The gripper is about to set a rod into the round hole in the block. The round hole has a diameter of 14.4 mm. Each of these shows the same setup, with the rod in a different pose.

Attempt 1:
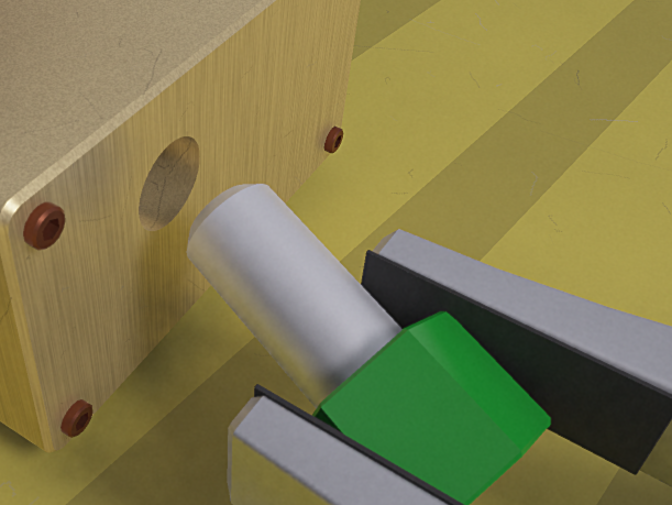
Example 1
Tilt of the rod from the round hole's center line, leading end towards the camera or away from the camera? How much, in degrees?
0°

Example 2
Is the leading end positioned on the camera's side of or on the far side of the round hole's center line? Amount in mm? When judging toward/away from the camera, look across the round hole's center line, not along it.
2.9 mm to the camera's side
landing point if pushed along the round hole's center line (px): (160, 183)
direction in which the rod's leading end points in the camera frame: [-0.63, -0.69, 0.35]

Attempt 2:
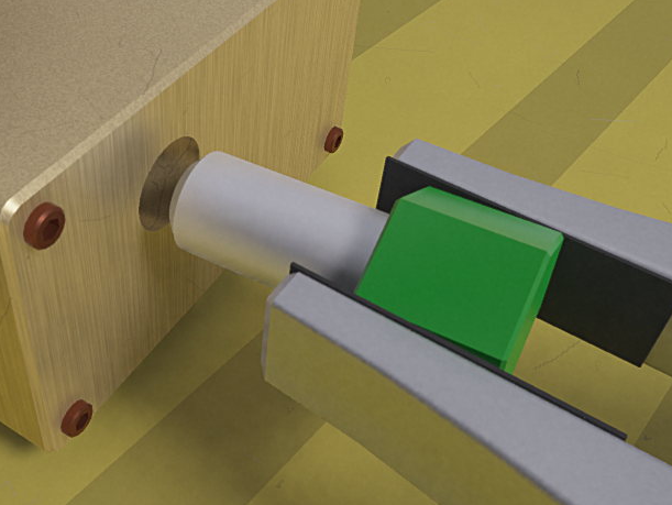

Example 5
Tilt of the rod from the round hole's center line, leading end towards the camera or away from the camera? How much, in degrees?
1° away

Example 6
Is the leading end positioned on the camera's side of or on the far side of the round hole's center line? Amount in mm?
1.9 mm to the camera's side
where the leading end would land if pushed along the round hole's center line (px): (164, 183)
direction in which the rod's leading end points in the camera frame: [-0.86, -0.34, 0.38]

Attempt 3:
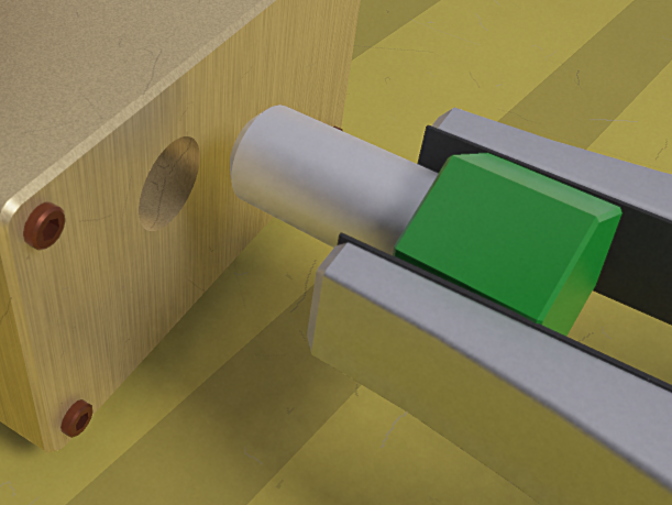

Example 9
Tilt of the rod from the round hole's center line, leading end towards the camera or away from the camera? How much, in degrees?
7° away

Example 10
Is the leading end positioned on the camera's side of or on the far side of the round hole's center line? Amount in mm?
2.8 mm to the far side

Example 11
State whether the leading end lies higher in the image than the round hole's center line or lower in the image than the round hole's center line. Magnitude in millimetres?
9.4 mm higher
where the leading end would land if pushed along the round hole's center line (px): (205, 127)
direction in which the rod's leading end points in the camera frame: [-0.77, -0.41, 0.49]

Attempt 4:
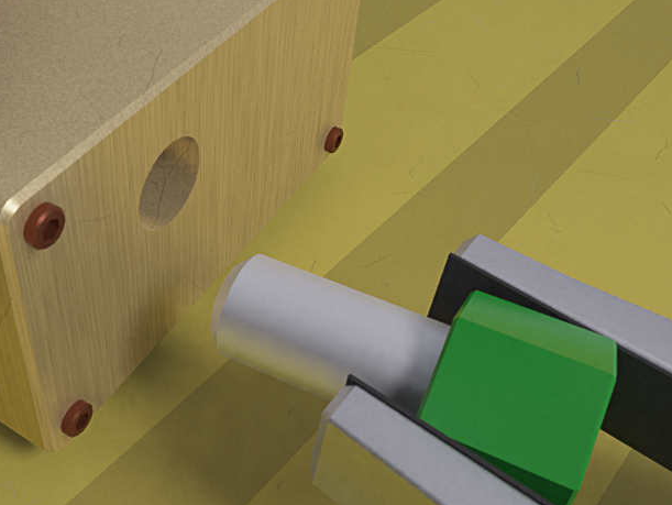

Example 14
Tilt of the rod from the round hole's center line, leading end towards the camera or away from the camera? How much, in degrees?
2° towards

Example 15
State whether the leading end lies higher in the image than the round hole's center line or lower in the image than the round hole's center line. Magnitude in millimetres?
10.4 mm lower
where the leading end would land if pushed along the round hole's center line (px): (137, 251)
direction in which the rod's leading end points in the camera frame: [-0.89, -0.32, 0.34]

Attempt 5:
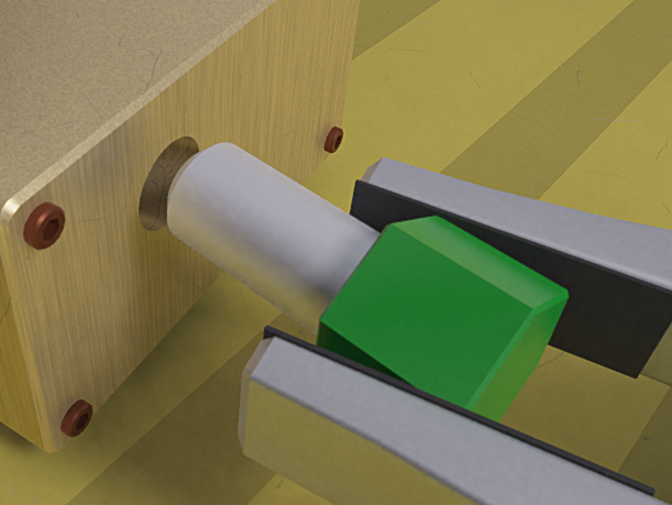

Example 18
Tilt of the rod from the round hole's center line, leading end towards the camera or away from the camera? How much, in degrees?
7° away

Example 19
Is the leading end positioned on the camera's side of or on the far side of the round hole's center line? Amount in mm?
5.4 mm to the camera's side

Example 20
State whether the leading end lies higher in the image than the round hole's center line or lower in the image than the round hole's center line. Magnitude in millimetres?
1.5 mm higher
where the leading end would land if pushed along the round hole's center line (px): (158, 166)
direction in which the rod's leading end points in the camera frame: [-0.74, -0.48, 0.48]
